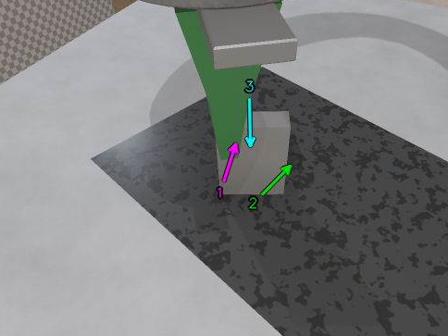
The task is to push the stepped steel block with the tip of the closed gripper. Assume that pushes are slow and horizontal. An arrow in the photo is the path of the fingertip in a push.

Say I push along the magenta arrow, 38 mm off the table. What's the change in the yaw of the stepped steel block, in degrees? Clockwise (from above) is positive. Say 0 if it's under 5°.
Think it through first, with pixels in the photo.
The push goes from (223, 180) to (235, 144).
In the photo, it goes mostly up.
The center of mass is at (251, 152). Projected to the push's height, it's at (251, 135).
The push's line passes left of the center of mass.
Pushing up, left of the center of mass, turns it clockwise.
Answer: 18
